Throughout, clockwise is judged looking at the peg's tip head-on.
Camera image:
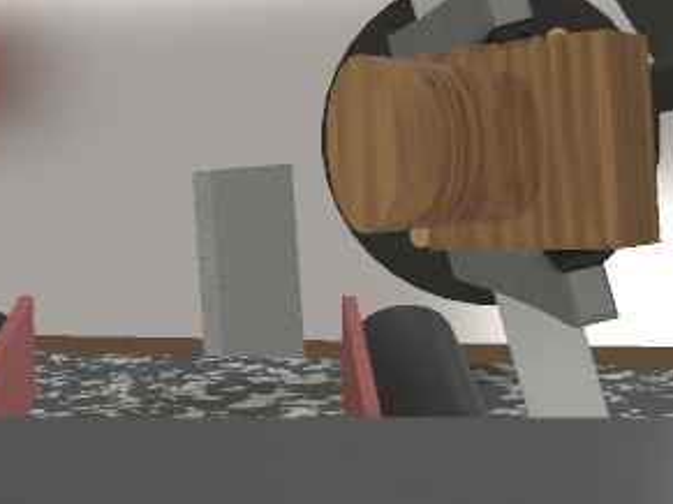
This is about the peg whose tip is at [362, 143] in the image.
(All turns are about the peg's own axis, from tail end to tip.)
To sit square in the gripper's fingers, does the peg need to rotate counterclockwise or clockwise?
counterclockwise
